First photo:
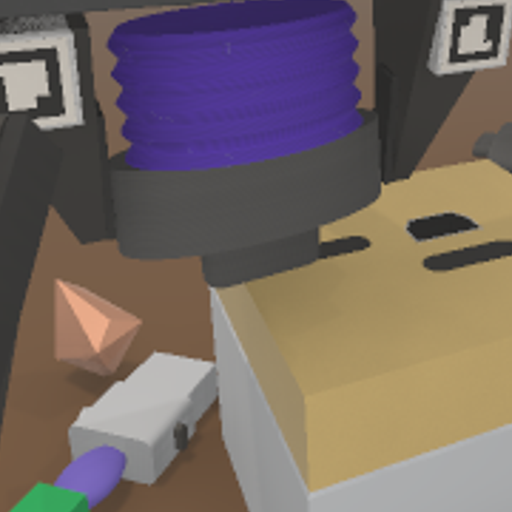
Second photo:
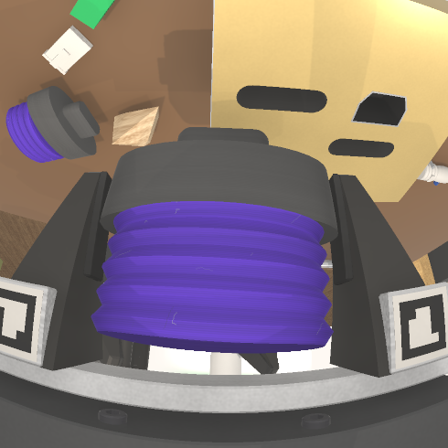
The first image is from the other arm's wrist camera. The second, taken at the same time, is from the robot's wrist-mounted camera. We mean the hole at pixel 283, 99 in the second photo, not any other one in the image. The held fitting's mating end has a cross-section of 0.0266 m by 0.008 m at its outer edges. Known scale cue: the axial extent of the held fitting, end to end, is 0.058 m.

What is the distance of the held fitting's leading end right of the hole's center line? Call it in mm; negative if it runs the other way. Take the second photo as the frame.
-18.5
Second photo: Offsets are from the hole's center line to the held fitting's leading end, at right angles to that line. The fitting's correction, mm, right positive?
18.5 mm
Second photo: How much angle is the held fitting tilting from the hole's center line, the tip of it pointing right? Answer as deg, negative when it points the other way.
2
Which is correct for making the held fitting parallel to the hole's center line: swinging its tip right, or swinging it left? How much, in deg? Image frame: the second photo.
2 degrees left
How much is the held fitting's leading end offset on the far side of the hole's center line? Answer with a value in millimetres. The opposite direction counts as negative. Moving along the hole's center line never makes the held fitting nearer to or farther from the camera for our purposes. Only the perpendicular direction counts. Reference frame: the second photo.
7.9
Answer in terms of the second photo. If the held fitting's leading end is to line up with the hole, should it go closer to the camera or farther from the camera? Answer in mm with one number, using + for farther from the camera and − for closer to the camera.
-7.9
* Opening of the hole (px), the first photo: (319, 251)
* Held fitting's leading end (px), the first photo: (264, 268)
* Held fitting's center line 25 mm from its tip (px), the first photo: (253, 165)
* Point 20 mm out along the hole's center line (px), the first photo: (316, 175)
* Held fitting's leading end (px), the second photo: (223, 137)
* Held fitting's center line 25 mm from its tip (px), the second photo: (219, 210)
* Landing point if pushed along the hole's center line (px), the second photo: (223, 125)
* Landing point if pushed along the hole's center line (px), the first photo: (265, 288)
